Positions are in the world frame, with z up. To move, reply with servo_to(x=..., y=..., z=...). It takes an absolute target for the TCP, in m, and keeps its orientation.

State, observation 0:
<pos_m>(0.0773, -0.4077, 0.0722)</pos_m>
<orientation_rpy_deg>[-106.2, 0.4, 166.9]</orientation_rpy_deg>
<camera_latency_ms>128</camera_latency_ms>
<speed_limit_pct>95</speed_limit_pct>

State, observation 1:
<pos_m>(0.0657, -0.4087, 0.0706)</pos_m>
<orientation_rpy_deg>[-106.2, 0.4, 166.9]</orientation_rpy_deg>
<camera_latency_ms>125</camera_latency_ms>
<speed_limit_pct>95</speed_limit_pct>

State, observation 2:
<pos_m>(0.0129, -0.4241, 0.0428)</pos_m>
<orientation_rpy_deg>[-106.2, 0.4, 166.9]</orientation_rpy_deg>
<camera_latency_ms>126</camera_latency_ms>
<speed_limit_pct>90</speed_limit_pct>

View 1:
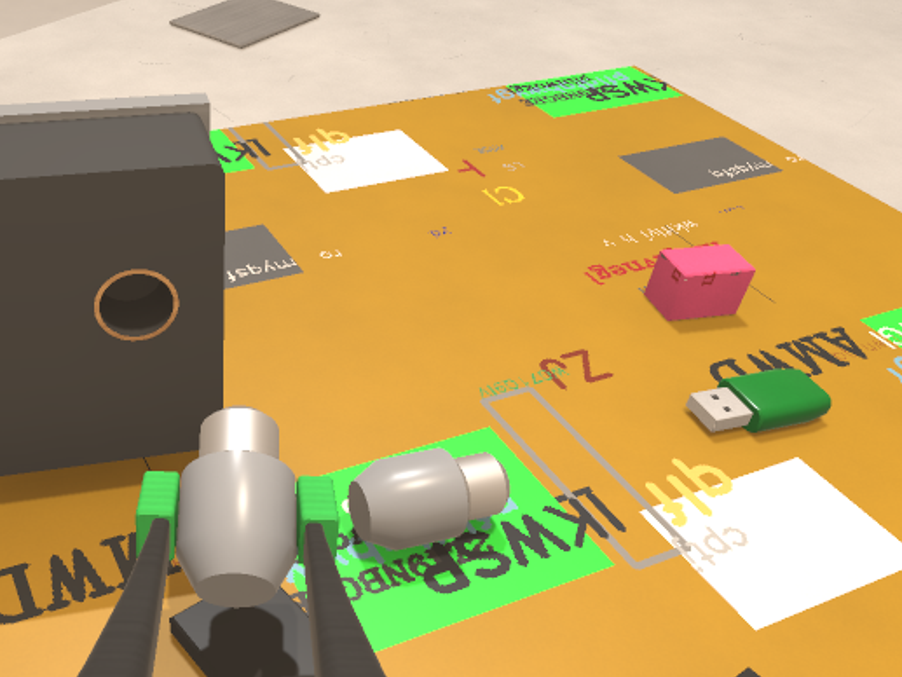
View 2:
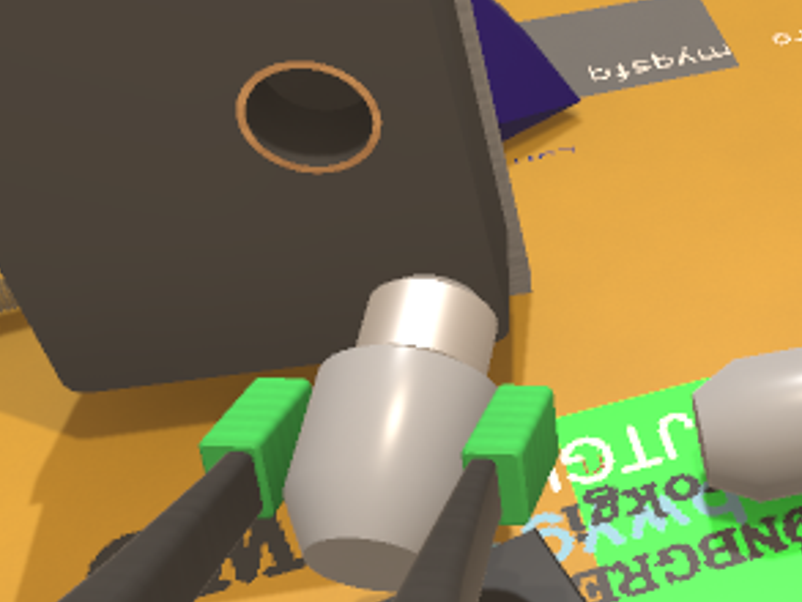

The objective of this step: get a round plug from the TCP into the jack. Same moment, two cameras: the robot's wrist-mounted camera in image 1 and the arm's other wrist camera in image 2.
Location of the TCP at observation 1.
(0.0657, -0.4087, 0.0706)
